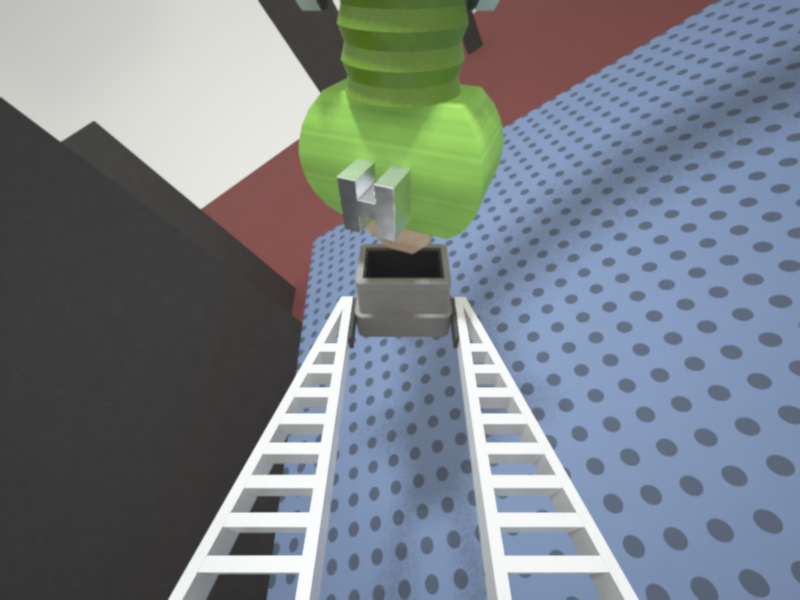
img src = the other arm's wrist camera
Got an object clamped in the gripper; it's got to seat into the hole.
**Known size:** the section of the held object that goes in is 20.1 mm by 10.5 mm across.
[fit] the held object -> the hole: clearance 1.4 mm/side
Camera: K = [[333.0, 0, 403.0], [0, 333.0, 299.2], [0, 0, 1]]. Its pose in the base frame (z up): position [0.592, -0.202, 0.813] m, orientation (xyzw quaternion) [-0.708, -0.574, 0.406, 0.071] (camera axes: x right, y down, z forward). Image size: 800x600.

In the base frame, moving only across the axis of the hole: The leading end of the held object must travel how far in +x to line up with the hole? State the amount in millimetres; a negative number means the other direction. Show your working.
Move right ≈ 0.1 mm, along [0.01, 0.87, -0.49]
Move away from the camera ≈ -5.0 mm, along [-1.00, -0.01, -0.05]
x: 0.1 × 0.01 + -5.0 × -1.0 = 5.0 mm
So: 5.0
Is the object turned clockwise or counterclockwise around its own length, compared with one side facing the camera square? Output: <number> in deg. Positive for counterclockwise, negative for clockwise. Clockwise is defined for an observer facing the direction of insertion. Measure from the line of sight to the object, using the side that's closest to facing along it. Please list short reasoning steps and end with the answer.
Across its tip, its midline runs from (390, 243) to (415, 249)
Square to the camera, that would run from (389, 246) to (416, 246)
So it's rolled about 22° clockwise
So: -22
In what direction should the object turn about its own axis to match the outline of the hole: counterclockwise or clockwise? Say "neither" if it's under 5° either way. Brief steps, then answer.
Across its tip, its midline runs from (390, 243) to (415, 249)
Matched to the hole, that would run from (389, 246) to (416, 246)
So it's rolled about 22° clockwise
So: Counterclockwise
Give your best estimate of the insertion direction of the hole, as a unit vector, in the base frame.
[0.05, -0.49, -0.87]
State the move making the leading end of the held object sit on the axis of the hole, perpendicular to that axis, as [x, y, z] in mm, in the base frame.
[5.0, 0.2, 0.2]
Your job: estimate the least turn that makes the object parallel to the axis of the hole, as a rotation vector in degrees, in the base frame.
[0, 0, 0]
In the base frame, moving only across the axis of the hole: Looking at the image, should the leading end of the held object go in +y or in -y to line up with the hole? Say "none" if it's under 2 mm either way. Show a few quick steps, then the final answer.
Move right ≈ 0.1 mm, along [0.01, 0.87, -0.49]
Move away from the camera ≈ -5.0 mm, along [-1.00, -0.01, -0.05]
y: 0.1 × 0.87 + -5.0 × -0.01 = 0.1 mm
So: none
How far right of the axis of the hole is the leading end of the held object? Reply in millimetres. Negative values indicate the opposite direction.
-0.1
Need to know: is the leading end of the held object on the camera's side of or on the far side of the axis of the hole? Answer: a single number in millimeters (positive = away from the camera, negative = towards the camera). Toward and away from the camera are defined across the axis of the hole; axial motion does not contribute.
5.0
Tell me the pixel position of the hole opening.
(403, 262)
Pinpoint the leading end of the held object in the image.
(403, 246)
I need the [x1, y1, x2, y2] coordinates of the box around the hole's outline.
[365, 248, 441, 276]
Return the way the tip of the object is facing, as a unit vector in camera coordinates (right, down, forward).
[0.00, 0.69, 0.72]
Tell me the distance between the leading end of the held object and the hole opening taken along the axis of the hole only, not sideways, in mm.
2.2 mm
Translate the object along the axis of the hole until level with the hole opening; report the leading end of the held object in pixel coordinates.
(403, 251)
